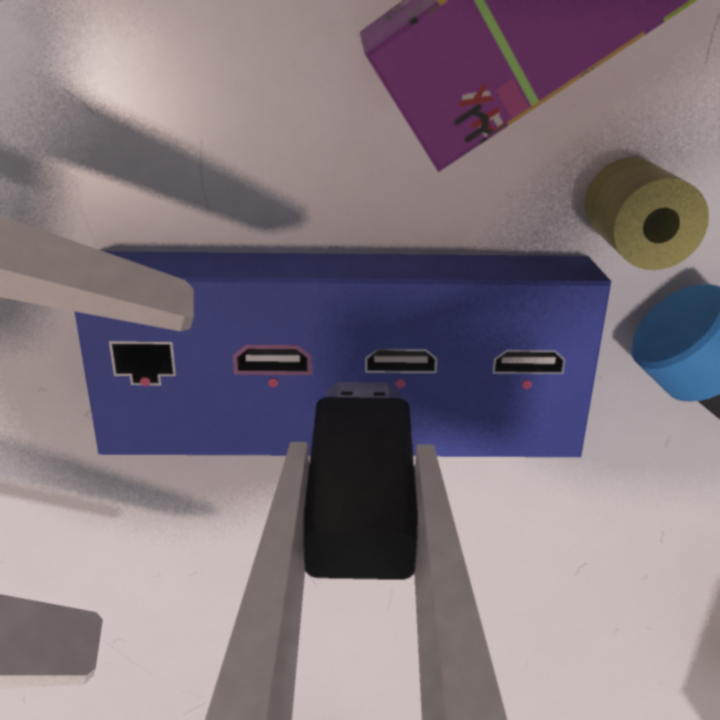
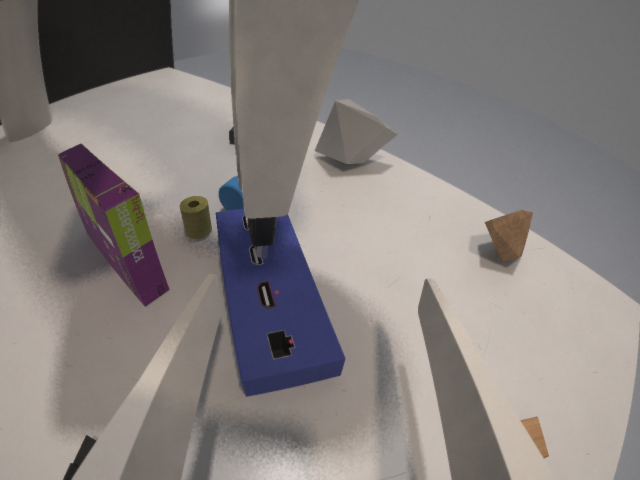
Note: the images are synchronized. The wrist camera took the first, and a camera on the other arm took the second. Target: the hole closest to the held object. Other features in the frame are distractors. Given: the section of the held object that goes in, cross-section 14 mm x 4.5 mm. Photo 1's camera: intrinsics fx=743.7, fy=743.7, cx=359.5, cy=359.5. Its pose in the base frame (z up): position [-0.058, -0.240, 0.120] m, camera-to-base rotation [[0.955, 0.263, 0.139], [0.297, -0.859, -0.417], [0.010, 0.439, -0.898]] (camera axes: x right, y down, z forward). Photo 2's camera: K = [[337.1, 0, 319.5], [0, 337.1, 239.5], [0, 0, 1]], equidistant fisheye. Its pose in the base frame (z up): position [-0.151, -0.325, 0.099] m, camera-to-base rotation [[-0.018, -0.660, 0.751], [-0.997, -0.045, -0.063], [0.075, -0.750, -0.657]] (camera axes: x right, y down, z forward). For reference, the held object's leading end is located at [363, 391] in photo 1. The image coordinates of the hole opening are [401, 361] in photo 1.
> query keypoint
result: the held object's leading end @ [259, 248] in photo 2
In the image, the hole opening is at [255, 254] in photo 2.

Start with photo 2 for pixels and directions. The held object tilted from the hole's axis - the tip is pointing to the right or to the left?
Left

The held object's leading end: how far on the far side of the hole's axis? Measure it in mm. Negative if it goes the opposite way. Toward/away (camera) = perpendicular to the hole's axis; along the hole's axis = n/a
-7.9

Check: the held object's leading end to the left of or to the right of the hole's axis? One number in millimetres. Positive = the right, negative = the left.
2.1
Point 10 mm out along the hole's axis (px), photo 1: [404, 383]
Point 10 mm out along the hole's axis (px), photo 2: [254, 239]
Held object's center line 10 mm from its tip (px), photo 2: [260, 232]
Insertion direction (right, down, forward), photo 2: [-0.08, 0.75, 0.66]
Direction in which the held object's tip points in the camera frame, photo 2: [-0.16, 0.74, 0.65]
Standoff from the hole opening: 11.3 mm
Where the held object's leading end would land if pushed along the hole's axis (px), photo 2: [260, 265]
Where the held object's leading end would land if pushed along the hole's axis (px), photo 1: [362, 365]

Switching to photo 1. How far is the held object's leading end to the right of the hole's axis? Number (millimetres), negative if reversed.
-8.2

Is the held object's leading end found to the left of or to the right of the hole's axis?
Left
